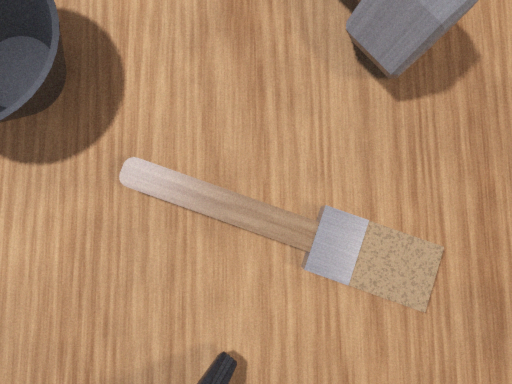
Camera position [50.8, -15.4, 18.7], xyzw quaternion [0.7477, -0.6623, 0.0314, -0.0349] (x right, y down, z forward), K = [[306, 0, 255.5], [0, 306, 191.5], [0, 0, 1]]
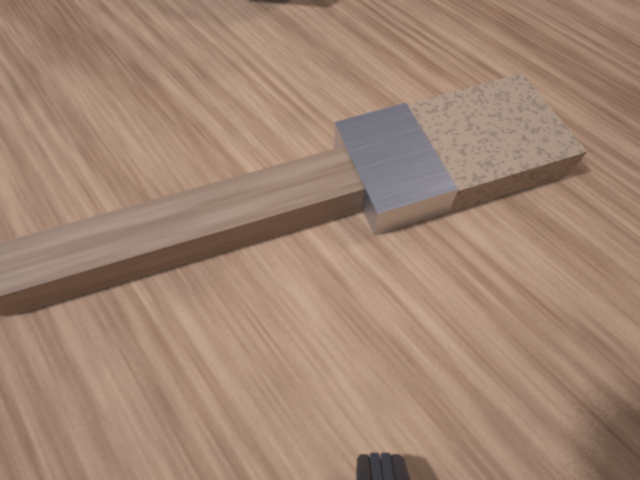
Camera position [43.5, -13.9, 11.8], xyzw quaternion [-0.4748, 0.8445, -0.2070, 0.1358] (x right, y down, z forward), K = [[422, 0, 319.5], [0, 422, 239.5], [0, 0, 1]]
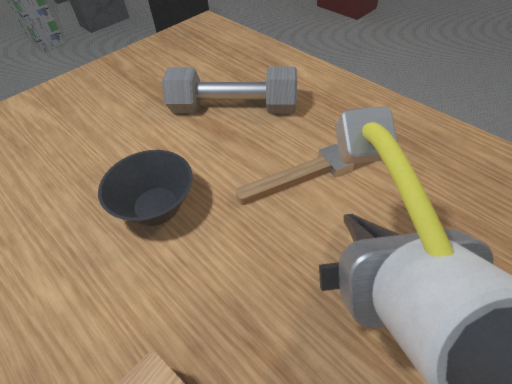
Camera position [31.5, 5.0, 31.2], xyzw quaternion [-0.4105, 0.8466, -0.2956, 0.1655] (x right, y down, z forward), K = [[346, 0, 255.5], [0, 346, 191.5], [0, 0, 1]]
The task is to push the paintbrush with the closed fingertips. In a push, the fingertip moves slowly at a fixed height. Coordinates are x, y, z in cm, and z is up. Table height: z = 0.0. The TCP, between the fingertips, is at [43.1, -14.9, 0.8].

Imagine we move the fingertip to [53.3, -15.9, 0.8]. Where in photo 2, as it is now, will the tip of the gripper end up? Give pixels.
[233, 152]

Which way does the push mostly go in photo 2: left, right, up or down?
up

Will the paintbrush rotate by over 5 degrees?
Yes.
